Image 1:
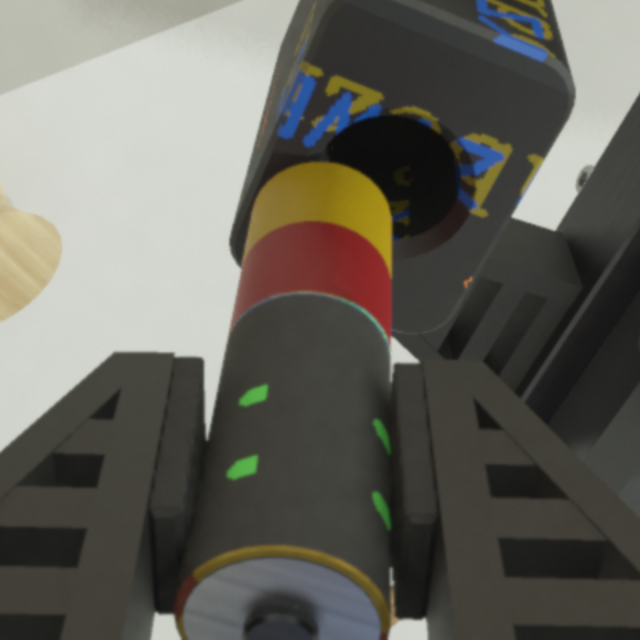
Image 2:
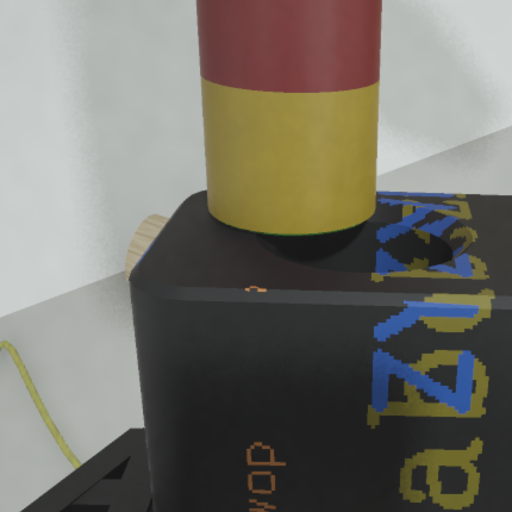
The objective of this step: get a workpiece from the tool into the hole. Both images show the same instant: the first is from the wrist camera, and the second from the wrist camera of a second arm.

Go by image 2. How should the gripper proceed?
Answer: Shift the workpiece 6.1 mm to the right and 5.1 mm toward the viewer. Then push it straight in.
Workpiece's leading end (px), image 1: (321, 221)
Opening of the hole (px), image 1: (388, 186)
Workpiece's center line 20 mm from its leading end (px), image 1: (309, 341)
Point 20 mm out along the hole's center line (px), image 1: (382, 303)
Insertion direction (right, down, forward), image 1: [0.06, -0.52, 0.85]
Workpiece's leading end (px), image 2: (292, 209)
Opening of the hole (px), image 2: (365, 232)
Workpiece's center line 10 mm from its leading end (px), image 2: (291, 92)
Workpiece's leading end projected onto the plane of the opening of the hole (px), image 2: (292, 212)
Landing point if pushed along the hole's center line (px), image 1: (321, 219)

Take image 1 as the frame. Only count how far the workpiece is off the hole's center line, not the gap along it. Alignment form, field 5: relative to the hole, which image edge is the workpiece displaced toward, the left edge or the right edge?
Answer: Left edge

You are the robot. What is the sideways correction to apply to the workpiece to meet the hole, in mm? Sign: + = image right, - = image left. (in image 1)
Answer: +6.4 mm
